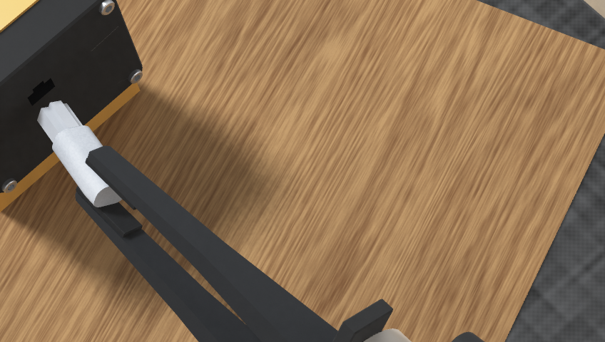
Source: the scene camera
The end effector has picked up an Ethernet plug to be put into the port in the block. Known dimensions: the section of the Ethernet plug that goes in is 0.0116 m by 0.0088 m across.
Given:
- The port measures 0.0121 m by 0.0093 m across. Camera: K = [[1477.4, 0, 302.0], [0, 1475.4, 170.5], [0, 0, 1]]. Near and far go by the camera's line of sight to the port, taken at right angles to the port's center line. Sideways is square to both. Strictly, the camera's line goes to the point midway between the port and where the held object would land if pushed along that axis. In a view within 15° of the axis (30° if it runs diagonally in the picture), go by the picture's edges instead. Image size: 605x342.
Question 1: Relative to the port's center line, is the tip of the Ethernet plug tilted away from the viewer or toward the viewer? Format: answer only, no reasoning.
Away
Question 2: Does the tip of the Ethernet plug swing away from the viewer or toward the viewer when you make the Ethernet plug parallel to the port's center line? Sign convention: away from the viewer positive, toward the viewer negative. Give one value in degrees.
-5
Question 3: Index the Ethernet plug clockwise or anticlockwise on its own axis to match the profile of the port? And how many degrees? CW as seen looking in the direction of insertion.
Anticlockwise, 35°
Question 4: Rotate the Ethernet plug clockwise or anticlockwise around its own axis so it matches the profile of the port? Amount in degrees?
Anticlockwise, 35°
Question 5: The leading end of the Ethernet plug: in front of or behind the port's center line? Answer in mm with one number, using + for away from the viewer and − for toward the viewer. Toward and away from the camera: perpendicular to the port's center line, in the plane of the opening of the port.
-1.4
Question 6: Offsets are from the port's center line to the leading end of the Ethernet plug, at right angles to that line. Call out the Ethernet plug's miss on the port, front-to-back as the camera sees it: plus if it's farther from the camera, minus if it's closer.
-1.4 mm
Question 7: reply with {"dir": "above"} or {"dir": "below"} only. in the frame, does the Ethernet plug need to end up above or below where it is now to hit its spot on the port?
{"dir": "above"}
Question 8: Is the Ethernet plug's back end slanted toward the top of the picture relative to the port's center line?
No
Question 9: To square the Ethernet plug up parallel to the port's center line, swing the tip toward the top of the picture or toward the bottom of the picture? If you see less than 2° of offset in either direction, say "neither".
Down
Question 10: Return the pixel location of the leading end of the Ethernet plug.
[51, 111]
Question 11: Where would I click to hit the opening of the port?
[41, 92]
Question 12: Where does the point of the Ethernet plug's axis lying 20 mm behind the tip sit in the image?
[76, 146]
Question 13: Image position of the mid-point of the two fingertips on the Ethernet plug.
[89, 170]
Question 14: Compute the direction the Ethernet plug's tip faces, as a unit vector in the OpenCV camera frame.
[-0.56, -0.69, 0.46]
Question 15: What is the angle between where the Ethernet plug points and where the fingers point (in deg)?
10°
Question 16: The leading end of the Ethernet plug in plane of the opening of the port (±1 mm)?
No
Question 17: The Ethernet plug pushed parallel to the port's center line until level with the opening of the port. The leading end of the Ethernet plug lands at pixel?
[35, 95]
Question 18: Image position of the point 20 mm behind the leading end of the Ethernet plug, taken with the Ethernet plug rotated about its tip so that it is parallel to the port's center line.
[84, 143]
